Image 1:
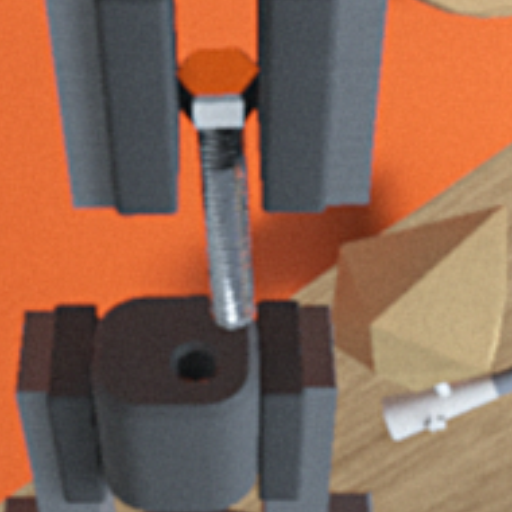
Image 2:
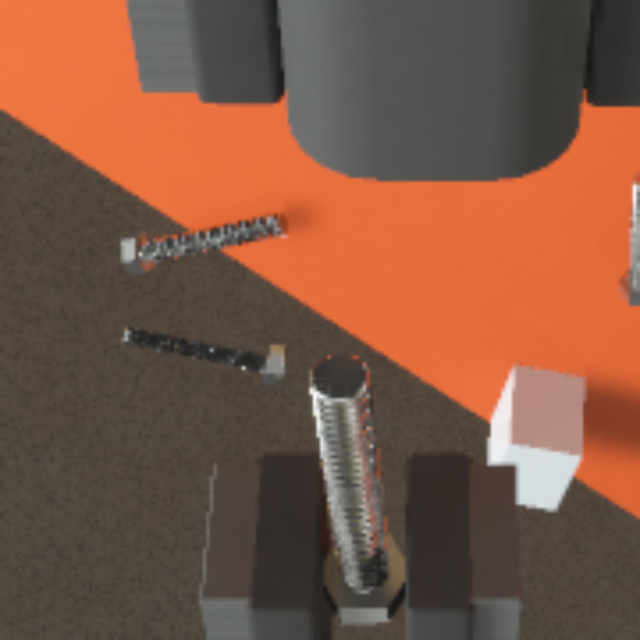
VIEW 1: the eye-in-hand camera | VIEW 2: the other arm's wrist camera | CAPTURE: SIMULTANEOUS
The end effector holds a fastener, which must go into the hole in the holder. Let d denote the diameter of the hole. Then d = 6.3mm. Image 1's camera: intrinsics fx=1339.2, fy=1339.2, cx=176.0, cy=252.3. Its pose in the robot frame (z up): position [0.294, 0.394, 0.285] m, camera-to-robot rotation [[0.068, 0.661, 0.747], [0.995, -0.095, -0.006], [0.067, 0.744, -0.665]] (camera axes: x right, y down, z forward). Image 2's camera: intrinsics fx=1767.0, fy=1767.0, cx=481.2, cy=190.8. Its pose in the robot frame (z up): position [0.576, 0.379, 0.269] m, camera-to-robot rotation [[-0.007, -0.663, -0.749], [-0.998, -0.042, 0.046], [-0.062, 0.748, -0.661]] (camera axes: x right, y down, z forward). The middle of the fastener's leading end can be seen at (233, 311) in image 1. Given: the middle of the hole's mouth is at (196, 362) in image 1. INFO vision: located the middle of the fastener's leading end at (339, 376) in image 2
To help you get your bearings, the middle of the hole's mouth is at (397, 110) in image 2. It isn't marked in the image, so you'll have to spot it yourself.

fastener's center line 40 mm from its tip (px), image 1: (218, 88)
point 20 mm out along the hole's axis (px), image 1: (192, 278)
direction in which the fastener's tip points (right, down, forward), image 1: [0.07, 0.67, 0.74]
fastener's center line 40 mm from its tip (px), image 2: (365, 577)
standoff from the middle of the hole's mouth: 25.8 mm
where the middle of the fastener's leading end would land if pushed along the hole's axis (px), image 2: (328, 204)
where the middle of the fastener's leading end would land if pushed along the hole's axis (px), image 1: (234, 420)
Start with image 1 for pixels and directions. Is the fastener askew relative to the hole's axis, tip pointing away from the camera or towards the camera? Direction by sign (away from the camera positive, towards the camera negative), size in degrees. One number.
0
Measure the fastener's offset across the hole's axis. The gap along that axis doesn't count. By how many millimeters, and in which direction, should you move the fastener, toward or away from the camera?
11.2 mm away from the camera
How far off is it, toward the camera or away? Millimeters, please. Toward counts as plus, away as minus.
+11.2 mm
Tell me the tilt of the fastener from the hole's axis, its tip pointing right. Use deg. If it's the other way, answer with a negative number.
2
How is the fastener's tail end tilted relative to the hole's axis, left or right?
left
